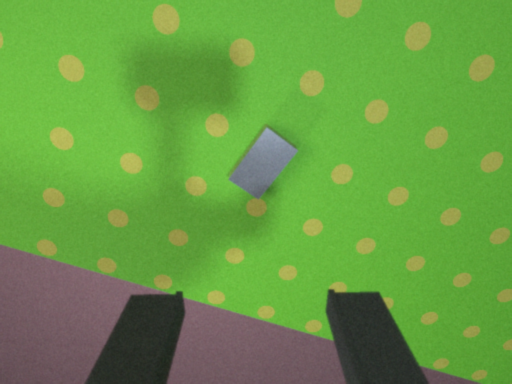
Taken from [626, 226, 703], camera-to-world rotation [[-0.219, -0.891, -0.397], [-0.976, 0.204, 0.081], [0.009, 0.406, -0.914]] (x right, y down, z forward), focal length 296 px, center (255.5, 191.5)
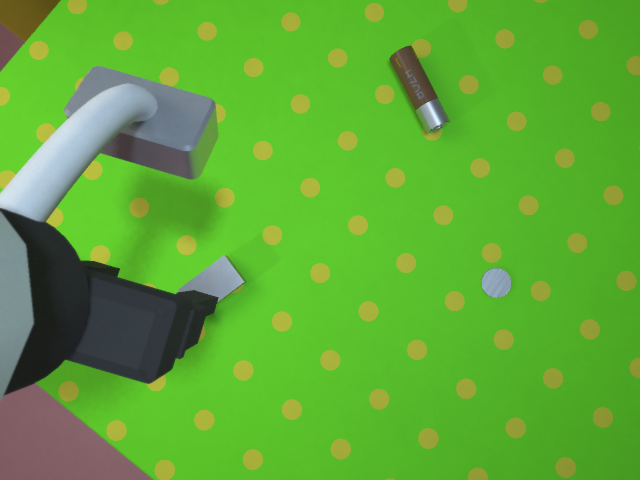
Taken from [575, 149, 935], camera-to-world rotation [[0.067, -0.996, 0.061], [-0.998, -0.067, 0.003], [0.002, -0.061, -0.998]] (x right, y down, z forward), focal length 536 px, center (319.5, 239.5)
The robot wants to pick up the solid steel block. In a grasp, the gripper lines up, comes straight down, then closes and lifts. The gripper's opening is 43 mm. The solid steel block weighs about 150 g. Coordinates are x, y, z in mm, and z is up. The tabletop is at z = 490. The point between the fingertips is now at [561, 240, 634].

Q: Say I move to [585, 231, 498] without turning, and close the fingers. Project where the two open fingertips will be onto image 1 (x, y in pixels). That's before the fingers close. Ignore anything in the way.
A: [228, 125] and [290, 124]

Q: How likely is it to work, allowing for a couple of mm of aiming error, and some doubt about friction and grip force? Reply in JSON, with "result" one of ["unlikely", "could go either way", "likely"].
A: {"result": "unlikely"}

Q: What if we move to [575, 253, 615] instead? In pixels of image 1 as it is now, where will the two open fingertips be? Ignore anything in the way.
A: [148, 234] and [272, 233]

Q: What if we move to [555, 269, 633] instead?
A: [106, 326] and [239, 324]

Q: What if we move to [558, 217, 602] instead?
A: [260, 237] and [367, 235]

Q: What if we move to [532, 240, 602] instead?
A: [220, 294] and [317, 293]

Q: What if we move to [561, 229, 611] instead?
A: [227, 249] and [342, 248]

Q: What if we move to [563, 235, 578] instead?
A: [217, 207] and [308, 206]

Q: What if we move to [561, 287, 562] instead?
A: [130, 216] and [209, 215]
